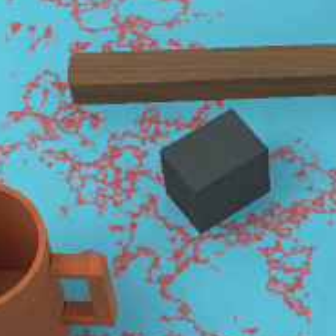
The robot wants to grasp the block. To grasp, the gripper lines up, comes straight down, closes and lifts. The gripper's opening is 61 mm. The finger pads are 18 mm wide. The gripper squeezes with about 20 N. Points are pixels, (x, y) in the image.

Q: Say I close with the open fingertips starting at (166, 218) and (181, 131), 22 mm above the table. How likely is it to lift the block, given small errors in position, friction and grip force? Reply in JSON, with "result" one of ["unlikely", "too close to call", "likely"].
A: {"result": "unlikely"}
